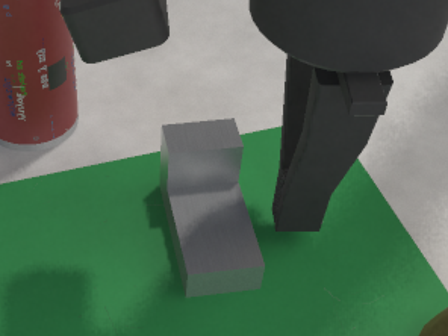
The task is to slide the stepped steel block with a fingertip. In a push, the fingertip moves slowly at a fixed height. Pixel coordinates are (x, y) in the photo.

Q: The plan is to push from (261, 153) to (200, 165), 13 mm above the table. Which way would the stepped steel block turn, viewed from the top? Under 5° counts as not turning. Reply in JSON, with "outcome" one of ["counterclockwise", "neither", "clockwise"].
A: {"outcome": "counterclockwise"}
